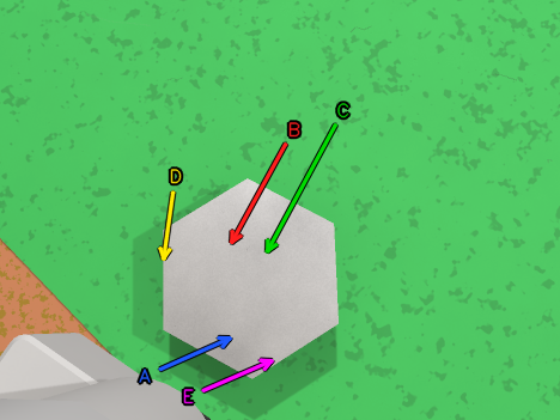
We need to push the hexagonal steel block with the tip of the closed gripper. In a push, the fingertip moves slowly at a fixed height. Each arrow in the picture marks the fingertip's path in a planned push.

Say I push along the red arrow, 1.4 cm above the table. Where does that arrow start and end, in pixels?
From (285, 144) to (231, 241)

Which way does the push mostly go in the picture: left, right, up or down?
down

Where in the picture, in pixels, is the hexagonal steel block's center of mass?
(251, 277)

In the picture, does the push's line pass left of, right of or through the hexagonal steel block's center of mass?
Left of it

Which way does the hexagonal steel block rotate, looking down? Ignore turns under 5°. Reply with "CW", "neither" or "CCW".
CCW
